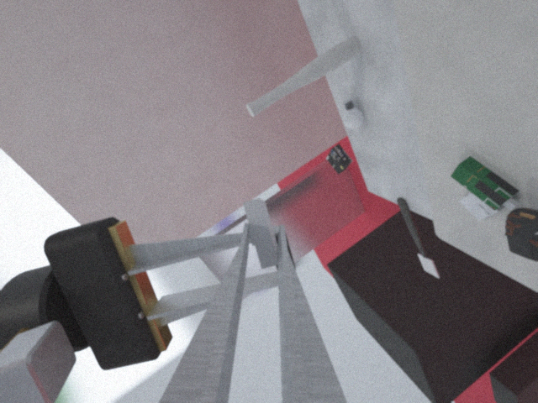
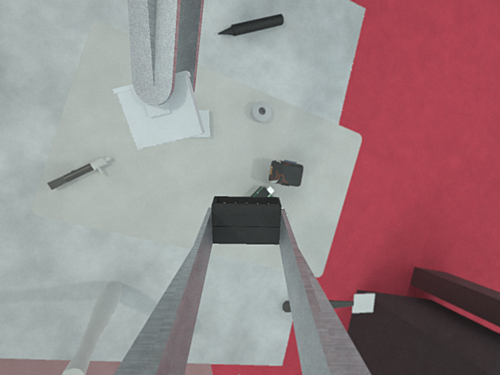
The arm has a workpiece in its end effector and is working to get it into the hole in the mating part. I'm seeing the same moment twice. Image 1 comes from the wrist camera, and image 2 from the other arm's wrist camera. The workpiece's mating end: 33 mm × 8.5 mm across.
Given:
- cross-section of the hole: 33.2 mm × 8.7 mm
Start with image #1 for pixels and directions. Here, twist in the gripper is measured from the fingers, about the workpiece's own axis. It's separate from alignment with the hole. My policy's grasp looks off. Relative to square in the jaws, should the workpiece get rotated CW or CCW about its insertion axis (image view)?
CW

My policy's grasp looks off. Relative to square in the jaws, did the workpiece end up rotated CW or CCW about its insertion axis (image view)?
CCW

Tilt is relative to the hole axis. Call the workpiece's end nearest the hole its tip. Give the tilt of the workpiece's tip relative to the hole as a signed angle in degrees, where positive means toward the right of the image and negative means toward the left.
+2.7°

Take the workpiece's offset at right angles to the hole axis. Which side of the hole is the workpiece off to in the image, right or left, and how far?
Left, 11.9 mm

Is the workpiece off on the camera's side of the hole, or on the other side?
the camera's side

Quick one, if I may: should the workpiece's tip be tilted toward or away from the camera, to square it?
Toward

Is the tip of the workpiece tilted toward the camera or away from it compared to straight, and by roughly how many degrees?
Away from the camera, 14.0°

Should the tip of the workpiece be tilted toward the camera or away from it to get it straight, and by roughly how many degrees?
Toward the camera, 14.0°
